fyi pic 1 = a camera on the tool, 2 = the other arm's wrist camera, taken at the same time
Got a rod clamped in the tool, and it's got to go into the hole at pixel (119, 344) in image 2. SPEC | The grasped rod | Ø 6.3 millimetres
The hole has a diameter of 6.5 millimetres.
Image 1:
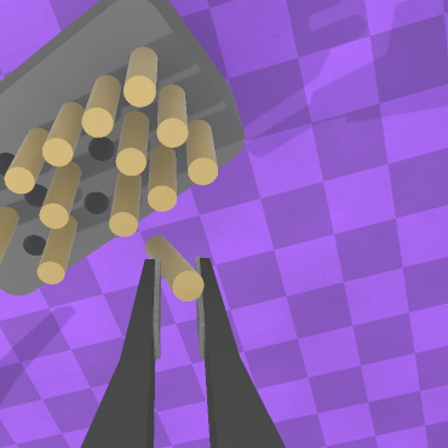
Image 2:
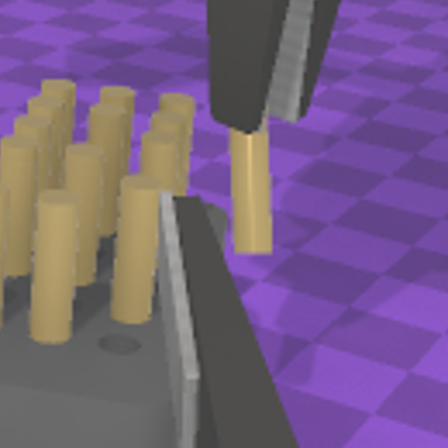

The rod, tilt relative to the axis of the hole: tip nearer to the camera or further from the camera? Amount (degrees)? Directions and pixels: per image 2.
21° nearer

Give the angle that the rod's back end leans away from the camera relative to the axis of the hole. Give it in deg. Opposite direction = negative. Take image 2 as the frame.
21

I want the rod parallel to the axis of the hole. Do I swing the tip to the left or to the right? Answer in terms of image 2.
Left

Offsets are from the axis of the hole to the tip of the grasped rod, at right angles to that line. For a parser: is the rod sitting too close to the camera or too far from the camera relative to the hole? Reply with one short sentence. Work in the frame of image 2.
It is too far from the camera.

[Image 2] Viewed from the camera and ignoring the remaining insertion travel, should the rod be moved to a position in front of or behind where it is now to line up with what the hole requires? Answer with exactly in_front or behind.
in_front
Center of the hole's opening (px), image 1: (35, 245)
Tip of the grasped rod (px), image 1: (157, 247)
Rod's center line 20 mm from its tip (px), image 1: (171, 265)
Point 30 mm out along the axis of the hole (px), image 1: (9, 316)
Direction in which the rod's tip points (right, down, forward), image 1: [-0.19, -0.16, 0.97]
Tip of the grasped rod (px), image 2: (253, 252)
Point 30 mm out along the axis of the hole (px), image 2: (135, 157)
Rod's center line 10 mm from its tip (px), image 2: (250, 191)
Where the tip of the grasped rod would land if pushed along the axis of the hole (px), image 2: (249, 285)
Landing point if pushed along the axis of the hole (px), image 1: (157, 235)
